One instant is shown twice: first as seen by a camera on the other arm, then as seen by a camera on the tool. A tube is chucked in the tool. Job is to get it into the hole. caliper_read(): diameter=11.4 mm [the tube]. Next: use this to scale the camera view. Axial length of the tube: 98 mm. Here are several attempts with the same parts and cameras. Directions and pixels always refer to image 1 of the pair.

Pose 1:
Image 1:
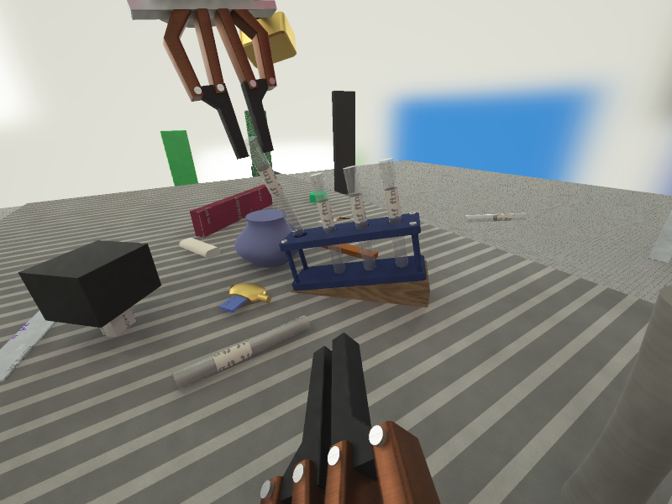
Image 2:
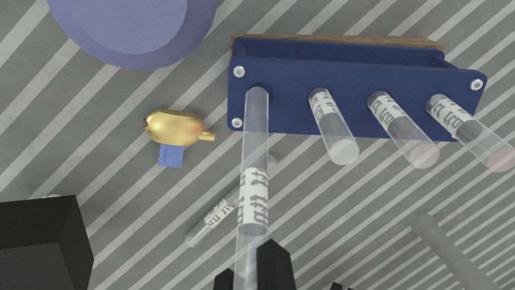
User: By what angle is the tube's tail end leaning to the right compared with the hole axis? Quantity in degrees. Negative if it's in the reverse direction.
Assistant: -9.9

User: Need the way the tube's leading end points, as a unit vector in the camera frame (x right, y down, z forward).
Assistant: [0.31, 0.68, 0.67]

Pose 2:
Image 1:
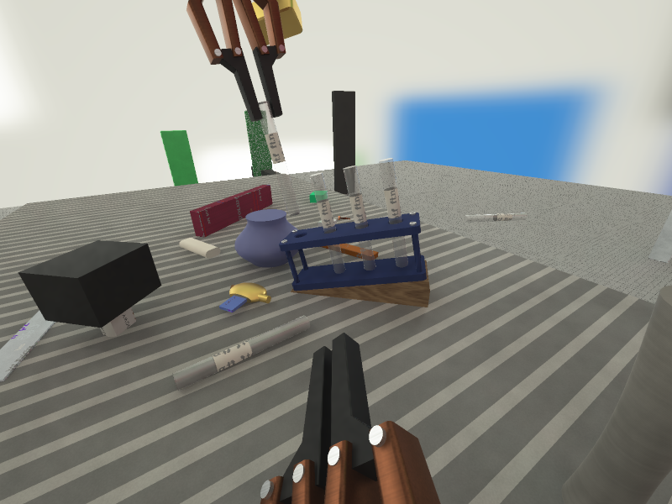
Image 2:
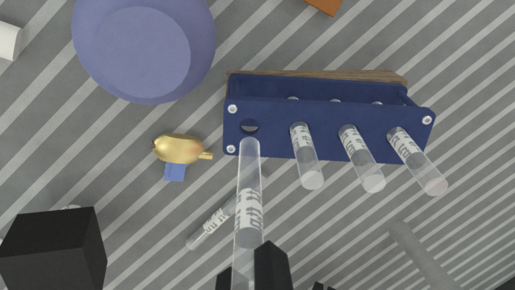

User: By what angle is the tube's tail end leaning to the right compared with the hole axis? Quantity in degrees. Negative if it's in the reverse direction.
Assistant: 0.0

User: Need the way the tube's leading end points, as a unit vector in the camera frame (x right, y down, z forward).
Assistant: [0.22, 0.90, 0.37]

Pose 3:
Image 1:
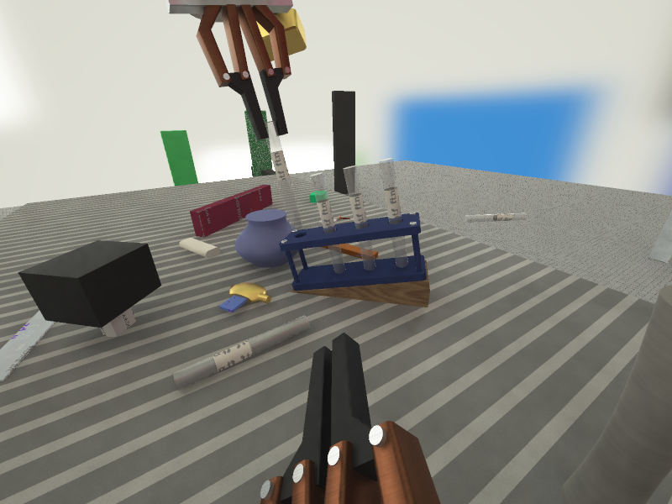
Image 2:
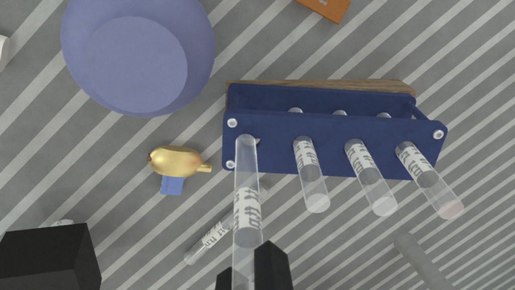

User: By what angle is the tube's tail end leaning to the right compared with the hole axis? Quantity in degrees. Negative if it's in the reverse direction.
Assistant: 0.9

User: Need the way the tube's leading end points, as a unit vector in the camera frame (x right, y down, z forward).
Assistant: [0.20, 0.90, 0.39]

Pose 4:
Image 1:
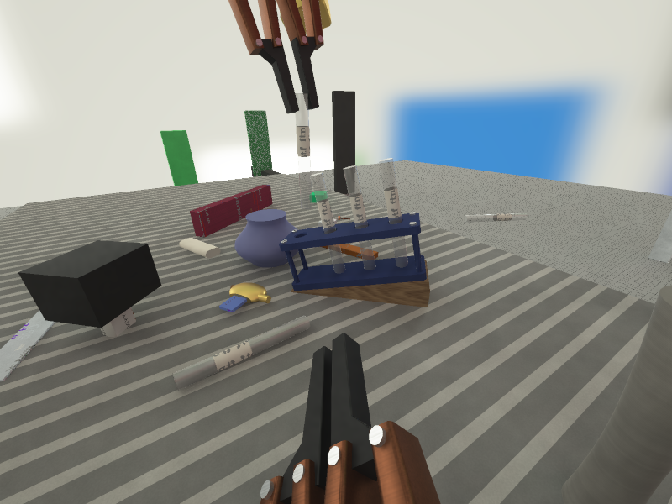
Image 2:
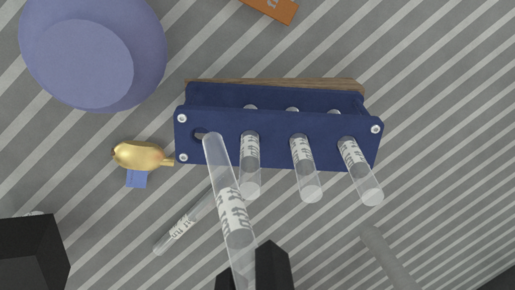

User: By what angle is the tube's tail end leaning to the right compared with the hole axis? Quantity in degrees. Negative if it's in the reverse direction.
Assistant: 11.6

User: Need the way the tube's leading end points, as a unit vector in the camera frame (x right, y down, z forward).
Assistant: [0.00, 0.88, 0.47]

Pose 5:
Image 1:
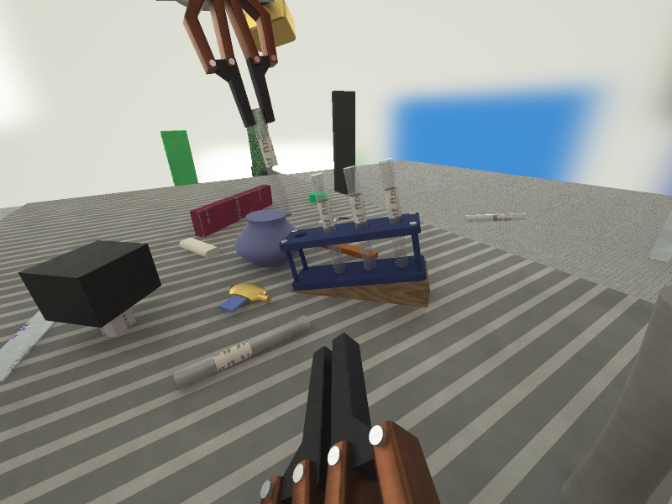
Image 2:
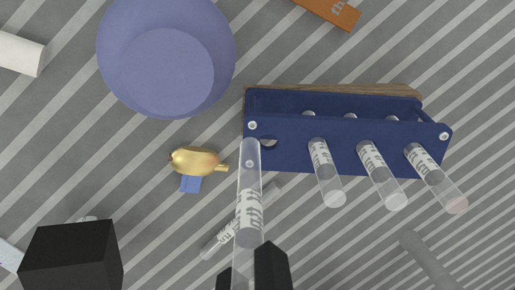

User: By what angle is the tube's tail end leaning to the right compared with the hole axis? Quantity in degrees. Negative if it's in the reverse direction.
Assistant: 0.0

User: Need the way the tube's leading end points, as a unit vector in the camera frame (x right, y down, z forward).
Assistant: [0.22, 0.90, 0.37]
